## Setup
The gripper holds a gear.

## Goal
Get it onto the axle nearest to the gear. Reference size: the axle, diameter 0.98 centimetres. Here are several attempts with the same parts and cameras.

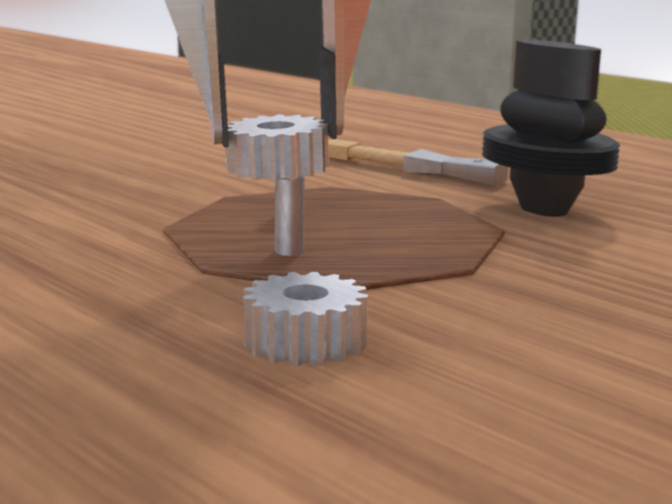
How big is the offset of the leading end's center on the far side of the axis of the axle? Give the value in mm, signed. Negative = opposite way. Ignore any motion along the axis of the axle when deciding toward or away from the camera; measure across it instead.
-2.9
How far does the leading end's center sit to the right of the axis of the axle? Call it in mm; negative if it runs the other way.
-3.9
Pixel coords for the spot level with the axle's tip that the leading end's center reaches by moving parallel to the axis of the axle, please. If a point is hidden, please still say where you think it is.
(277, 178)

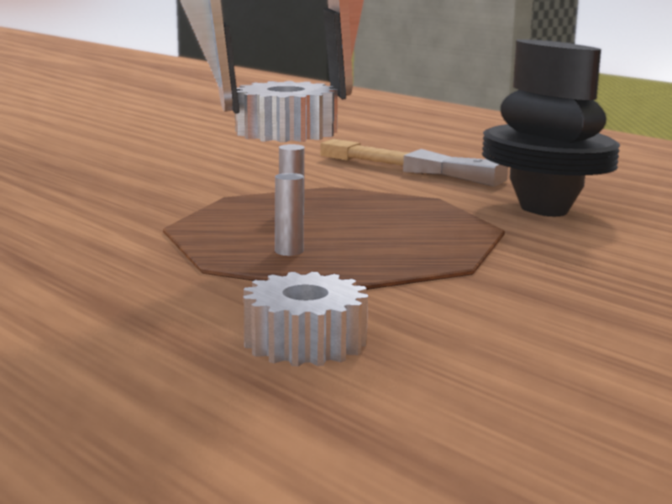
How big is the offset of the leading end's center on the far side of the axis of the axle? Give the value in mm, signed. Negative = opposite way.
1.7
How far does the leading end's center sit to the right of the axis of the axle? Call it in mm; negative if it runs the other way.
-1.0
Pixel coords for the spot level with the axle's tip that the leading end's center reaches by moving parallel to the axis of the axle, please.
(286, 175)

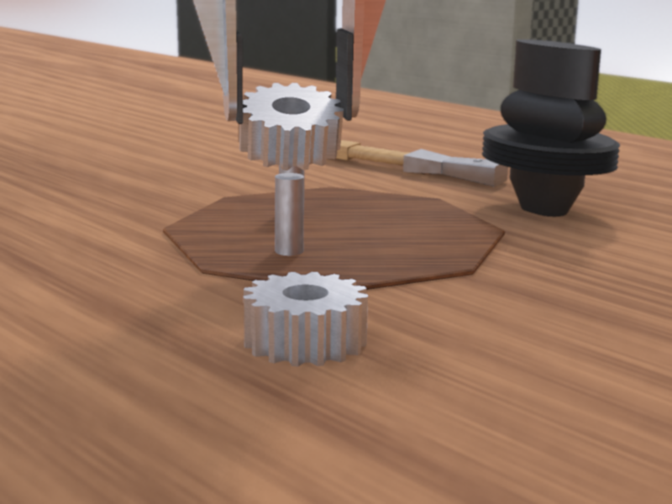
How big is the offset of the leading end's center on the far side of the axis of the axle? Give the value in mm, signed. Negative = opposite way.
-1.1
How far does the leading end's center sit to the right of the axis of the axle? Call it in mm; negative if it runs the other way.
0.0
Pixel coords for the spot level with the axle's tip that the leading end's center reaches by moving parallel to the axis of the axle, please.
(289, 177)

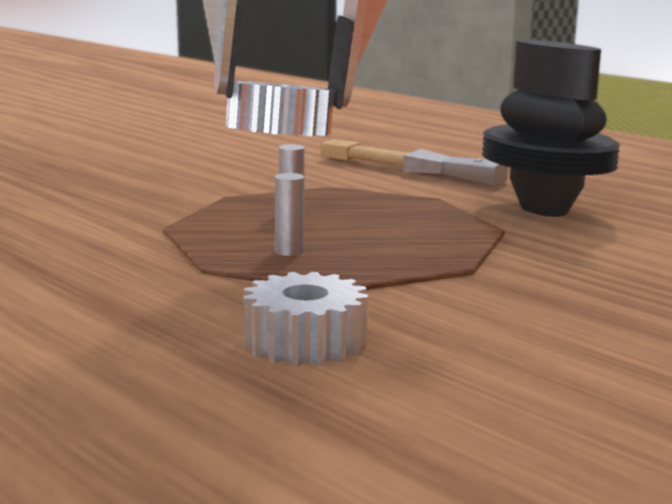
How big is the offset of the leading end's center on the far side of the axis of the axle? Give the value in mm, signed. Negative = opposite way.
-6.6
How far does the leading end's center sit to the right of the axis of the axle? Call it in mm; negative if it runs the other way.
-3.6
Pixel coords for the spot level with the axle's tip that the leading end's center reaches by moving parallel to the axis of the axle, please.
(278, 181)

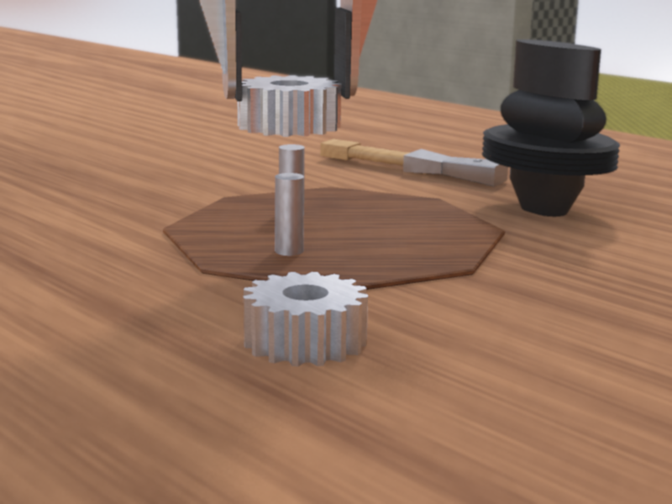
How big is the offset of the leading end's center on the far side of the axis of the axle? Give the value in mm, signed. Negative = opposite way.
0.0
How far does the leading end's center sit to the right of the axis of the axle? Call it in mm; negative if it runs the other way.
0.0
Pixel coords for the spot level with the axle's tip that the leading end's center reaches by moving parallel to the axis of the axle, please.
(289, 176)

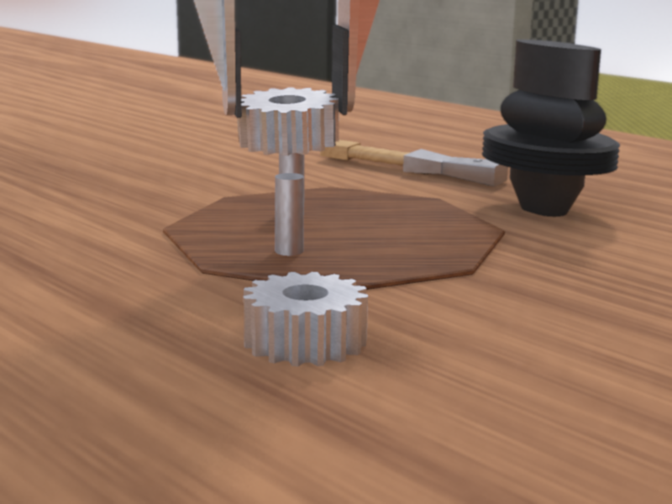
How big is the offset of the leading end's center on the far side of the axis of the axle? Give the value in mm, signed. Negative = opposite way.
5.6
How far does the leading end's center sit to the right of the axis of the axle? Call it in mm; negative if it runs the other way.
-0.2
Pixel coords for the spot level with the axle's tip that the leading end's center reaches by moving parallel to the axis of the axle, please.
(288, 172)
